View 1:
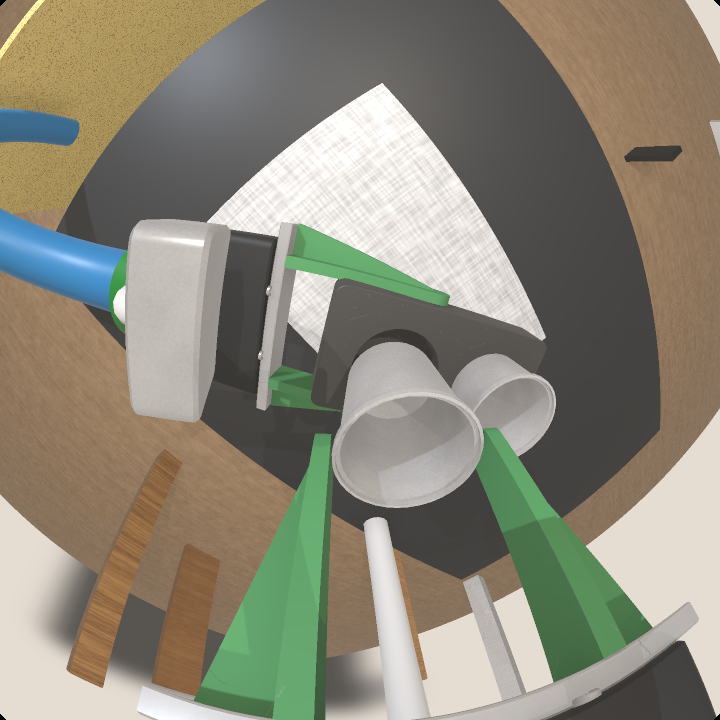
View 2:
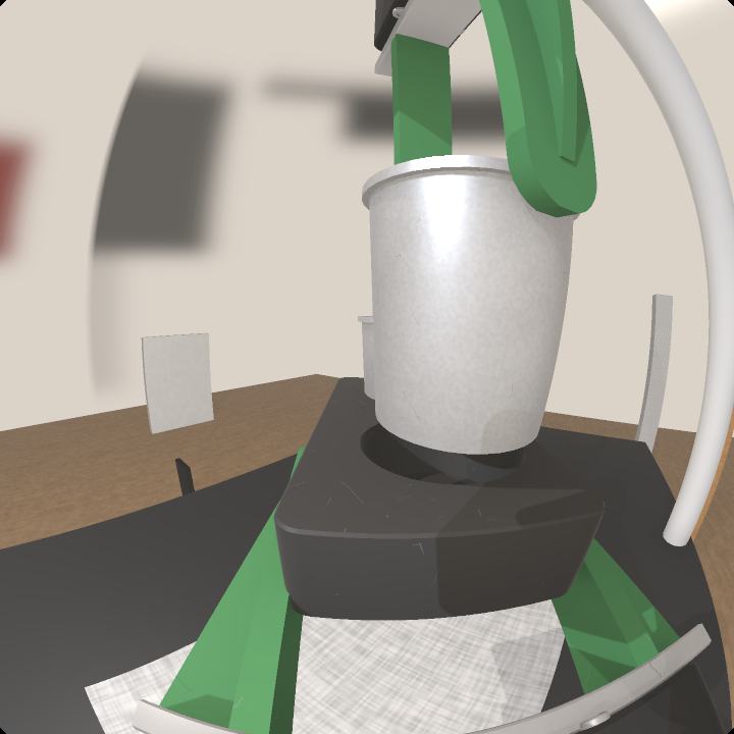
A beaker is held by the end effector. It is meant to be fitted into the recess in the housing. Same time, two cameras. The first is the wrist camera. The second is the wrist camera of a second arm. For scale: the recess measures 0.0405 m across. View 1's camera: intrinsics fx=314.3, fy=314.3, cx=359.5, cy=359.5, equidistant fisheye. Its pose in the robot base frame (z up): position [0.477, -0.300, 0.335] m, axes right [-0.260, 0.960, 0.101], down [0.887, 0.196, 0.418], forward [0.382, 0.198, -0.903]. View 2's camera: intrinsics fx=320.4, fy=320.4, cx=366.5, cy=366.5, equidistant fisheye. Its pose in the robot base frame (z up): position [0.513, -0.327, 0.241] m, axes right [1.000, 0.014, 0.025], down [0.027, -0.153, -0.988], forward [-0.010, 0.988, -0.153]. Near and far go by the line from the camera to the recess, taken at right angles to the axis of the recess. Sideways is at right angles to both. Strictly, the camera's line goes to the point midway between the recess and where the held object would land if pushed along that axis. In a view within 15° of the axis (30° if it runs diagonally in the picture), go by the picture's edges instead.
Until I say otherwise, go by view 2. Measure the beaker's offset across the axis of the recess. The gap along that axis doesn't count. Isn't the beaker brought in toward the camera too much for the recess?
Yes
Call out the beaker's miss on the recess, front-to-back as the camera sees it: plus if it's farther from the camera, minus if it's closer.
-2.0 mm
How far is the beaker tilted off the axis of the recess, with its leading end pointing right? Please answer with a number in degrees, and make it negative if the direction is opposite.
-1
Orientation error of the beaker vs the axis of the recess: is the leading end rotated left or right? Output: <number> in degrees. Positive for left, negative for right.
1
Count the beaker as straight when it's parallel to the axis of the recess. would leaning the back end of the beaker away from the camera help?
yes
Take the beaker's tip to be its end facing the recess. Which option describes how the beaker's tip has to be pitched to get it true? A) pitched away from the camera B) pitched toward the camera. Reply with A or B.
B
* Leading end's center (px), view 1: [391, 383]
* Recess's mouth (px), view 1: [395, 371]
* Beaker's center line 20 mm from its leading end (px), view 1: [398, 408]
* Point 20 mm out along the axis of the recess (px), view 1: [405, 394]
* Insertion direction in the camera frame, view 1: [-0.09, -0.42, 0.91]
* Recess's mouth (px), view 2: [443, 442]
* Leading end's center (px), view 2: [458, 415]
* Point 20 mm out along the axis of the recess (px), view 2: [450, 360]
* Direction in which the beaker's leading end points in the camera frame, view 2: [-0.03, 0.97, 0.23]
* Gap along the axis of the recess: 7.9 mm
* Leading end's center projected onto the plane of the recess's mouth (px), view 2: [454, 447]
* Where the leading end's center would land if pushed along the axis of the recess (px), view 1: [388, 374]
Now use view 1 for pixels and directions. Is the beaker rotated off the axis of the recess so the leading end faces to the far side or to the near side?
Far side
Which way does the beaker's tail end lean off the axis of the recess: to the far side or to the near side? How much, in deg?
2° to the near side
